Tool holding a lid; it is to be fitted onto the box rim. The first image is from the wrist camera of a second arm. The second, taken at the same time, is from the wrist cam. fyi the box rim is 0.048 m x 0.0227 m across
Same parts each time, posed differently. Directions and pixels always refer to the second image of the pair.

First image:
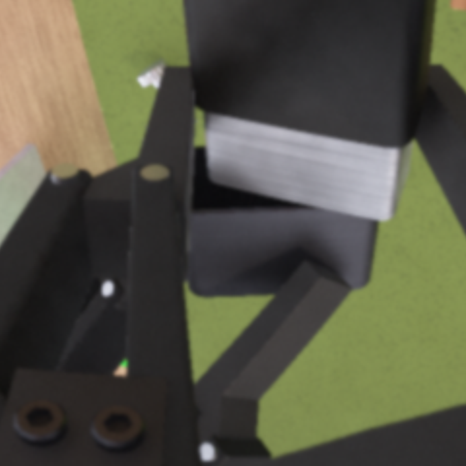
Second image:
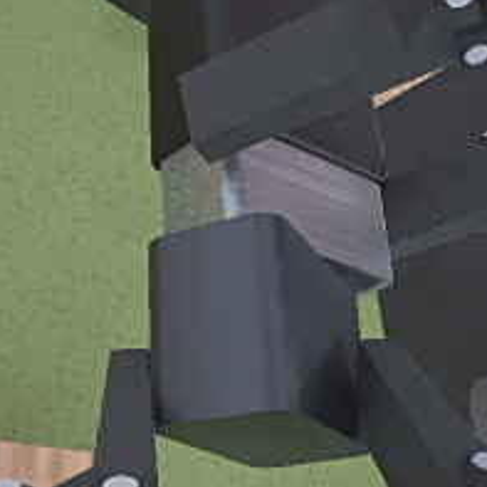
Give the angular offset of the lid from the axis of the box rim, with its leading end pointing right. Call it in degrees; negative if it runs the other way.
+1
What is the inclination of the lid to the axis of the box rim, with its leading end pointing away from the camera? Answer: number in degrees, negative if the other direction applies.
+1
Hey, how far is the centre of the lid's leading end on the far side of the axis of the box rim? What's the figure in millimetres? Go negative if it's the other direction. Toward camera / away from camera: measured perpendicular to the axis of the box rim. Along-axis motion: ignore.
-6.7
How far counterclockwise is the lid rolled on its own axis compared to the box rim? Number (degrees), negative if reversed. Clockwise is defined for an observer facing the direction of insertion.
-24
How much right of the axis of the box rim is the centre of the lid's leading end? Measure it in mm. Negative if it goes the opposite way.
-4.6
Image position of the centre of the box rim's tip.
(285, 275)
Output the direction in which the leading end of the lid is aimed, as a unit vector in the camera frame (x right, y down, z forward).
[-0.03, -0.93, 0.37]

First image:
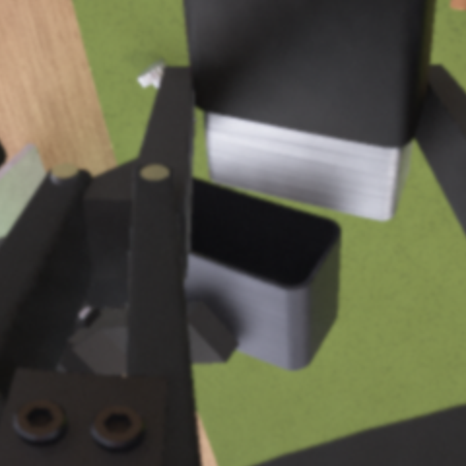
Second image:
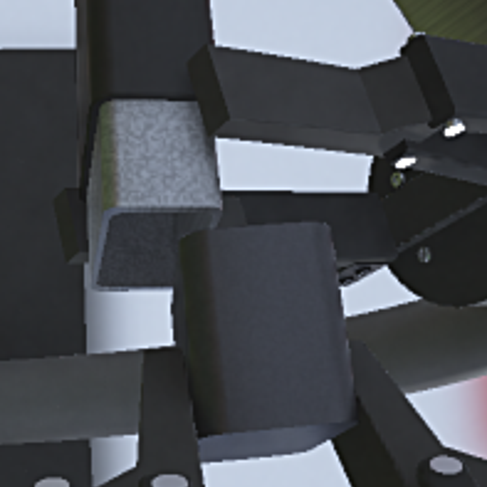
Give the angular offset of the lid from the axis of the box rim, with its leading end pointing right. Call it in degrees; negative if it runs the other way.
-1
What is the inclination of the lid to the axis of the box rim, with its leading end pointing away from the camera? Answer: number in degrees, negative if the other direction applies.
-2
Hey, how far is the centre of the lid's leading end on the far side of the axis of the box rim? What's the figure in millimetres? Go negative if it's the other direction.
-11.7
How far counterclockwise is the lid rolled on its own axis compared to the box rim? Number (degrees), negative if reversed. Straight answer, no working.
+7
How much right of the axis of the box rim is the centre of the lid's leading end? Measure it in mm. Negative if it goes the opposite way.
+18.1
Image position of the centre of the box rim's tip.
(149, 253)
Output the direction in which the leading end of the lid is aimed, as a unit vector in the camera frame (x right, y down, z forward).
[-0.09, -0.95, 0.28]

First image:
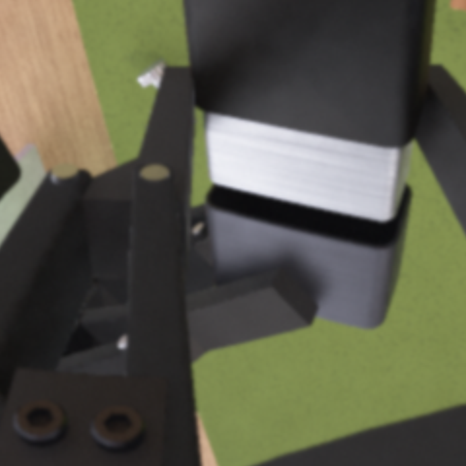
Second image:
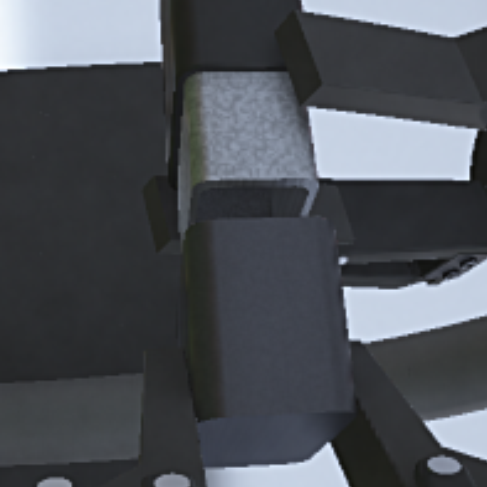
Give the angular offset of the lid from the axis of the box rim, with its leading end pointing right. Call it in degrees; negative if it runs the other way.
0
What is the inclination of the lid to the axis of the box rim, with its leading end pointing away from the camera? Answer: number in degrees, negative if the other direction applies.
0
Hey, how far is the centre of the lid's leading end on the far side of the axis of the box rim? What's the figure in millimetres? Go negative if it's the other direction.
0.0
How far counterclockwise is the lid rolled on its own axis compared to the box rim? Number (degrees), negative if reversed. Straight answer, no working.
0
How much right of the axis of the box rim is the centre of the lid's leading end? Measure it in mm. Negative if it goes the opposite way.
0.0
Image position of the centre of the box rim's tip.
(243, 236)
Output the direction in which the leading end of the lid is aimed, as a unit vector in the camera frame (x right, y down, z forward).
[-0.05, -0.93, 0.35]

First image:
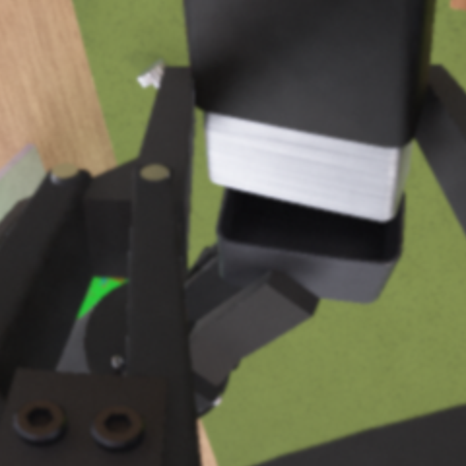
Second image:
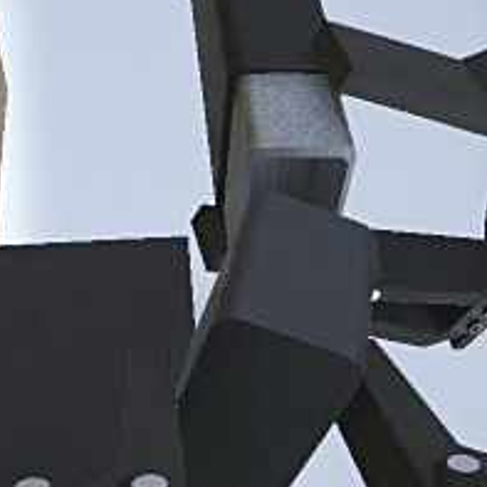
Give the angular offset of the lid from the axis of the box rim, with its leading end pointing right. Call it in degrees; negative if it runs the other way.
+15
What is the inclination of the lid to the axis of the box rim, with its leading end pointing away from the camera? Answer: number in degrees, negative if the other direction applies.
+13
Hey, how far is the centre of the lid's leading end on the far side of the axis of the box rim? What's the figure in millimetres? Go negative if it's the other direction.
-1.6
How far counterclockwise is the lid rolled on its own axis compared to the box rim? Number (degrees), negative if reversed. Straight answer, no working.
-12
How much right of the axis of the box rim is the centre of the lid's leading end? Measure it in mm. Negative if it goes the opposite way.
-5.2
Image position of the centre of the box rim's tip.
(290, 224)
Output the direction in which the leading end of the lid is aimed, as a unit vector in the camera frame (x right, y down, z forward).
[0.24, -0.68, 0.69]
